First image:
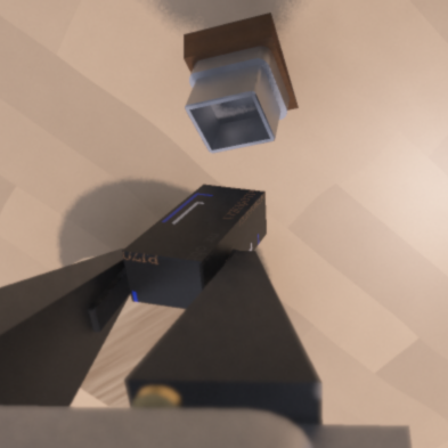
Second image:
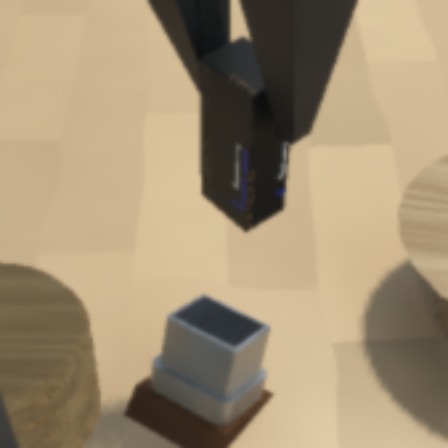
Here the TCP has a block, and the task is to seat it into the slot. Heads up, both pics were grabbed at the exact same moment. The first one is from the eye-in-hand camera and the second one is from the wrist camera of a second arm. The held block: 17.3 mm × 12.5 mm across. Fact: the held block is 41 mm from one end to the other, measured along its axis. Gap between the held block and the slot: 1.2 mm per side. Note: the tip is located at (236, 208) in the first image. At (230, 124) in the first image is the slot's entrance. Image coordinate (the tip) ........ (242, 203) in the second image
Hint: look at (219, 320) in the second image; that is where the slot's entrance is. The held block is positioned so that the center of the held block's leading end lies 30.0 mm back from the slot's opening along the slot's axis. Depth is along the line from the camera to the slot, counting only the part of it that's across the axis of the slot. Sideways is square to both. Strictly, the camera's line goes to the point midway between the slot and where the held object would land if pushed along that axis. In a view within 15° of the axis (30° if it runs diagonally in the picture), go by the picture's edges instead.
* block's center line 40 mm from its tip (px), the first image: (165, 282)

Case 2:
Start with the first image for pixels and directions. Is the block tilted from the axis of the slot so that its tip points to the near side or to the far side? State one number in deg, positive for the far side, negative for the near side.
15
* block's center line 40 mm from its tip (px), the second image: (247, 66)
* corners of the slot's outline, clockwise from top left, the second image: (172, 315), (204, 296), (265, 325), (235, 347)
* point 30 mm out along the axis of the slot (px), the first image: (210, 190)
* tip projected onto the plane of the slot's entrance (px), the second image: (222, 304)

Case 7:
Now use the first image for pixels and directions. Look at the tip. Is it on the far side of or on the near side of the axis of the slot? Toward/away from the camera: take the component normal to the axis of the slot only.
far side

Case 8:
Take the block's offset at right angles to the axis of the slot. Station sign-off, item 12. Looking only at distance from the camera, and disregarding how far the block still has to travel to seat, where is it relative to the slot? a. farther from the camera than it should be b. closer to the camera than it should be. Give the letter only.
a

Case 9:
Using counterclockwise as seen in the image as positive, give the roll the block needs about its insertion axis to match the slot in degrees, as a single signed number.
15

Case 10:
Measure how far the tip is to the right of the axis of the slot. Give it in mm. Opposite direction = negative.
7.7

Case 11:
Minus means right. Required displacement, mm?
7.7 mm

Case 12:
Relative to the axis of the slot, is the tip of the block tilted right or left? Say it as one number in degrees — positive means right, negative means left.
15

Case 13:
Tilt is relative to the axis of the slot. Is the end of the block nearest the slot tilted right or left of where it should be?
right
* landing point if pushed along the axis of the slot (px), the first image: (252, 142)

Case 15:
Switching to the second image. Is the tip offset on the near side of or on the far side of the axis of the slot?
far side
